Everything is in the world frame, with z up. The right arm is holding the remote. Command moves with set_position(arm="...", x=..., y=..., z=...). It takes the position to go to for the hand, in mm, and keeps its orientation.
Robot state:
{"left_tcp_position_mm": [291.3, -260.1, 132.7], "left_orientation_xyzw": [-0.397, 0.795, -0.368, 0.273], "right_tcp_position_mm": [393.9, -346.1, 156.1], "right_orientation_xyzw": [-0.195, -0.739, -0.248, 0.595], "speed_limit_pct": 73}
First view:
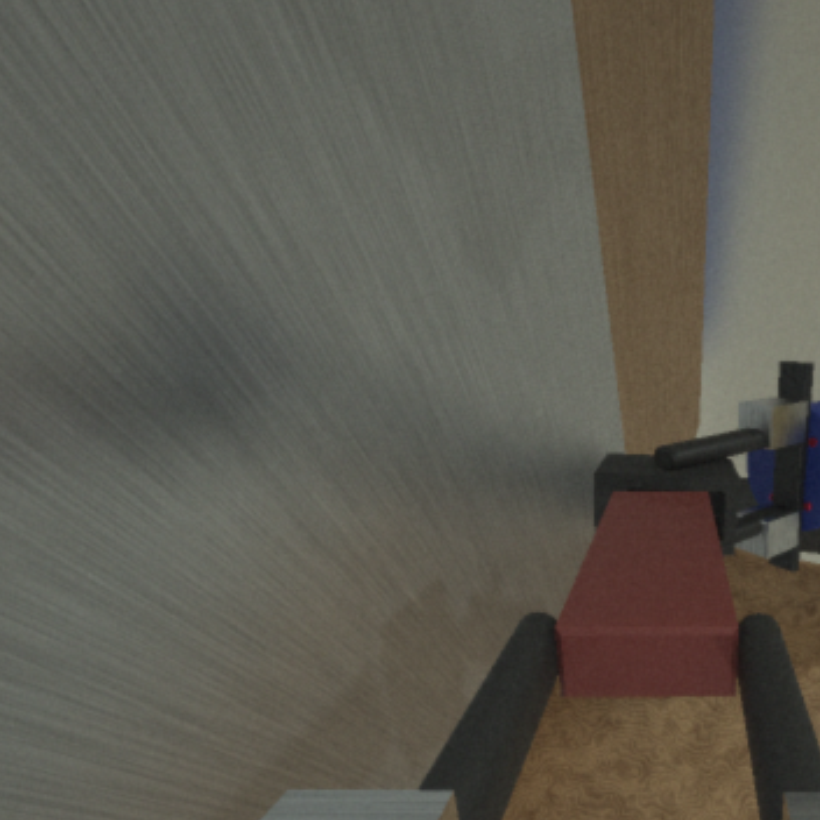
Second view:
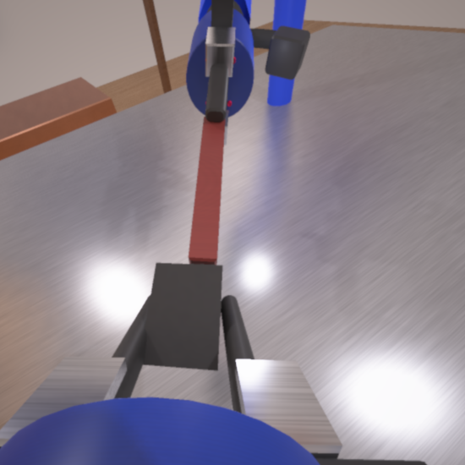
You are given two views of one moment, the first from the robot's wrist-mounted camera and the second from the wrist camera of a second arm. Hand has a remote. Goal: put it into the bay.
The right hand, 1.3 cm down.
set_position(arm="right", x=393.9, y=-346.1, z=143.1)
